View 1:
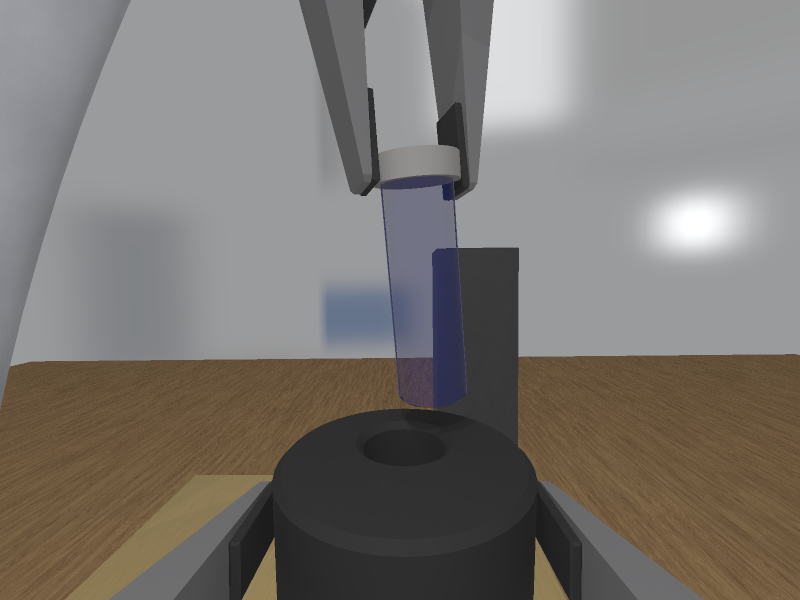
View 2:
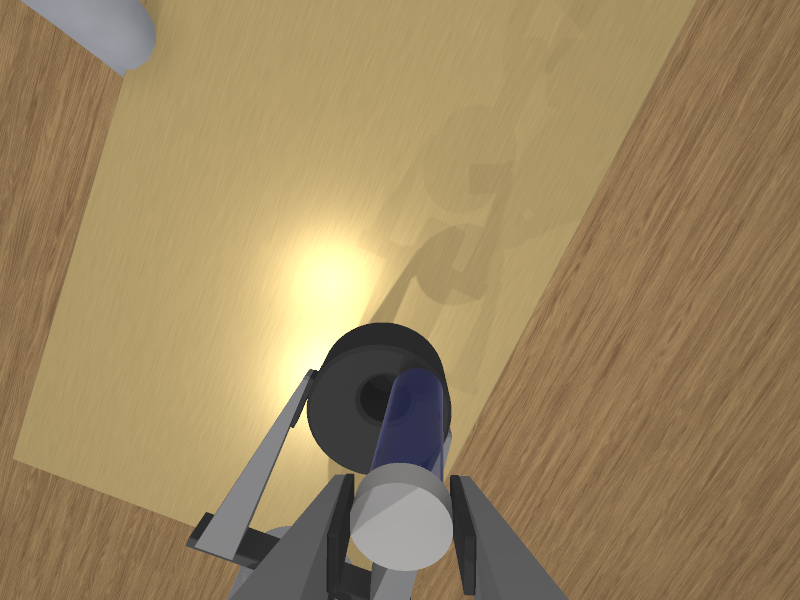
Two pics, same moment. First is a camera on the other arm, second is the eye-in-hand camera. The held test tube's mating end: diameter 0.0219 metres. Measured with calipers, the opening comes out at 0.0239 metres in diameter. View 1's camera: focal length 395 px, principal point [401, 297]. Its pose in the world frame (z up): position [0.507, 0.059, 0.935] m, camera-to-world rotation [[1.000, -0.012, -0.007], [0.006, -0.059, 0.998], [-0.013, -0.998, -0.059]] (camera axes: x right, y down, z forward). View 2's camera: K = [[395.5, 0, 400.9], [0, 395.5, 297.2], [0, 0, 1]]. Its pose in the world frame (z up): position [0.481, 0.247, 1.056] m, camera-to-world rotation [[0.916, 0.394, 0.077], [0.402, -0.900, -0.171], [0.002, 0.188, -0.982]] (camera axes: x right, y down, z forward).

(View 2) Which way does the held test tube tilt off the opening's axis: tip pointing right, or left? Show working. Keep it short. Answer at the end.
Tip at [417, 390]
50 mm back along its center line: [408, 465]
If it were straight, that would be at [422, 465]
The difference has a component of 14.1 px left
At about 3.24 px/mm, that's 14.1 / 3.24 = 4.4 mm
Its rear end leans asin(4.4 / 50) = 5° that way, so its tip points right
=> right
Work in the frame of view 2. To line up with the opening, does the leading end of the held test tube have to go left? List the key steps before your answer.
Tip at [417, 390], opening at [385, 400]
Gap along the axis ≈ 8.4 mm
Pushed straight in, it lands at [416, 382]
Its miss has a component of 31.0 px right
Scale that way ≈ 2.2 px/mm
Offset = 31.0 / 2.2 = 14.1 mm
=> yes
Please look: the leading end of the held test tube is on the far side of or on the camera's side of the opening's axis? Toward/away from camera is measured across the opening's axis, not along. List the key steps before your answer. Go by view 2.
View 2: tip at [417, 390], opening at [385, 400]
View 1: tip at [433, 394], opening at [404, 440]
Let g be the gap along the axis, d the offset away from view 2's camera, and s the offset to the right in view 2
s ≈ 14.1 mm
In view 2 it looks -5.4 mm out along the axis: 0.47 g + 0.88 d - 0.07 s = -5.4
In view 1 it looks 13.8 mm out along the axis: 0.9 g - 0.4 d + 0.17 s = 13.8
Solving: g = 8.4 mm, d = -9.5 mm
=> camera's side
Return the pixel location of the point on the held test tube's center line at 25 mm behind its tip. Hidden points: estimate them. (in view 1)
[427, 319]
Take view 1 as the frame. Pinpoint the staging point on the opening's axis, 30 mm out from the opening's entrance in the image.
[403, 338]
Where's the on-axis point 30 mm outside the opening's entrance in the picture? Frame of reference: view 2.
[381, 439]
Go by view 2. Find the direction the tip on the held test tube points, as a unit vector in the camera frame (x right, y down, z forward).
[0.10, -0.23, 0.97]
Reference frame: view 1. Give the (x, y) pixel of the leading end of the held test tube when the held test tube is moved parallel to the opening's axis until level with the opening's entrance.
[432, 420]
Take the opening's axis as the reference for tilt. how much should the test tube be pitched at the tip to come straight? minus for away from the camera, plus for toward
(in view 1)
+2°
